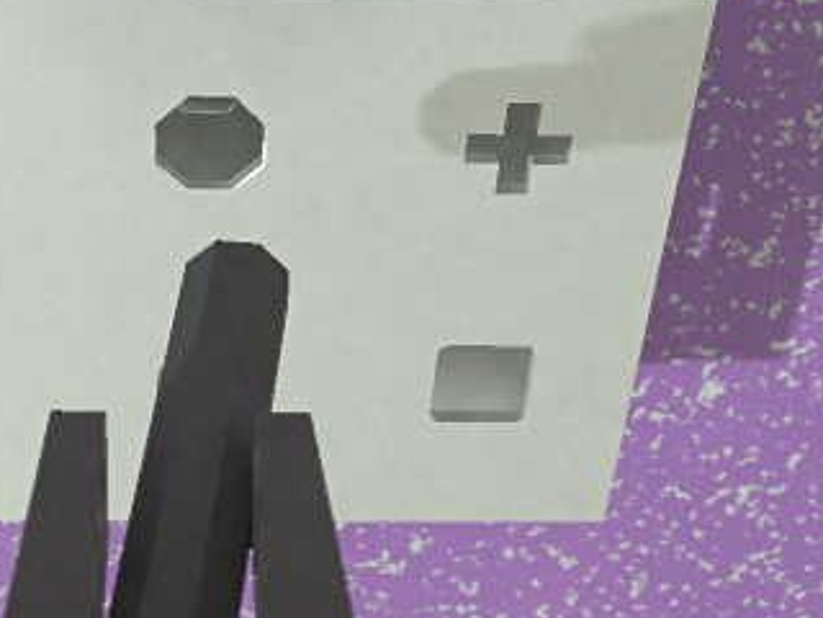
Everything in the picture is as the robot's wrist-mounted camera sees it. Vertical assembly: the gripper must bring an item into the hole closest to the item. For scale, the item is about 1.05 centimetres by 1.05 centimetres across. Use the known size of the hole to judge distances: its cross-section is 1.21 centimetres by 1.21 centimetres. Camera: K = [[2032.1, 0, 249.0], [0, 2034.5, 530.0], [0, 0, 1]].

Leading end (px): (237, 284)
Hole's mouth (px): (210, 145)
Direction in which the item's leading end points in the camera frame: [0.11, -0.67, 0.73]
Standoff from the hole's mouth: 28.8 mm
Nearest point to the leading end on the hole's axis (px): (217, 299)
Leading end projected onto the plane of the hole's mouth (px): (228, 130)
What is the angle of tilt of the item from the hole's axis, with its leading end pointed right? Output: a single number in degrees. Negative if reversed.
+8
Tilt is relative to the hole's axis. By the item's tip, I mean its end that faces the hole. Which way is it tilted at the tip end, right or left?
right
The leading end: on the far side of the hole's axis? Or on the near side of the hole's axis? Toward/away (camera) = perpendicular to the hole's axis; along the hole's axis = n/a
Near side
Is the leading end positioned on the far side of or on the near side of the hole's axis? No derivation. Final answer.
Near side
